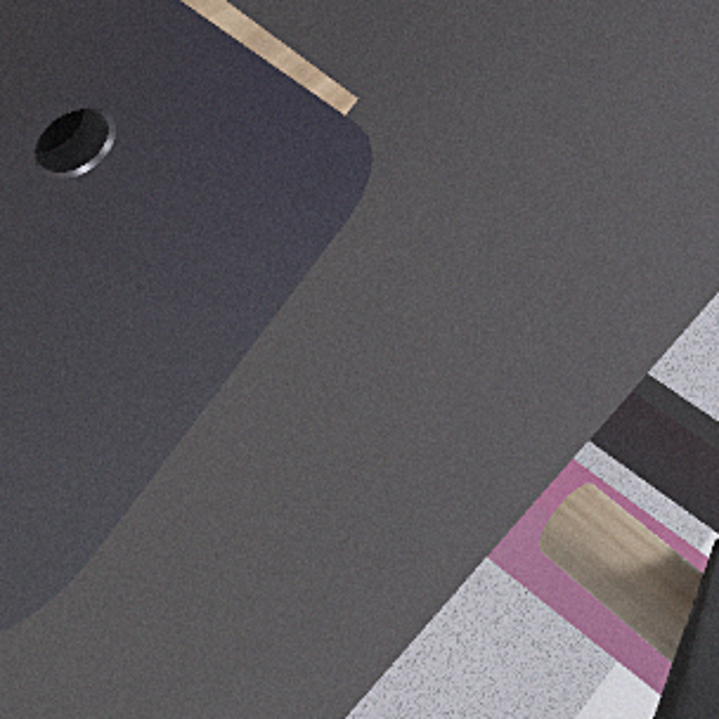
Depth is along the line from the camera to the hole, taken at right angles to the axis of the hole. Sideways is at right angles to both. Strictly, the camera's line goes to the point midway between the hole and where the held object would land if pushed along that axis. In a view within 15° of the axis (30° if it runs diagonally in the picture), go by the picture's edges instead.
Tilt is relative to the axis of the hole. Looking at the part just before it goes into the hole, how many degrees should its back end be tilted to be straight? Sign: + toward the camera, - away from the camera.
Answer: -4°
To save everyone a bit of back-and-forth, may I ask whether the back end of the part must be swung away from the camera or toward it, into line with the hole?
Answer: Away
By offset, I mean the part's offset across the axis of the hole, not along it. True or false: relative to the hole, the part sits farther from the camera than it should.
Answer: True
